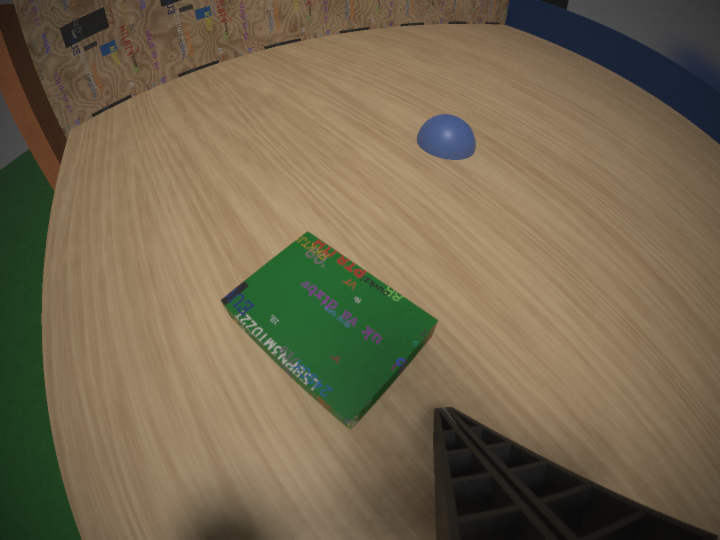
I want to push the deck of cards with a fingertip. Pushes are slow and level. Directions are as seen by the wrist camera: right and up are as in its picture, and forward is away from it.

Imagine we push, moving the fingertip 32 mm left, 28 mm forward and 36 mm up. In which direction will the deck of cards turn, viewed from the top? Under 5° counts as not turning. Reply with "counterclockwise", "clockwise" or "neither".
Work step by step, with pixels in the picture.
The push goes from [442, 424] to [367, 333].
In the picture, it goes mostly up.
The center of mass is at [325, 320].
The push's line passes right of the center of mass.
Pushing up, right of the center of mass, turns it counterclockwise.
Answer: counterclockwise
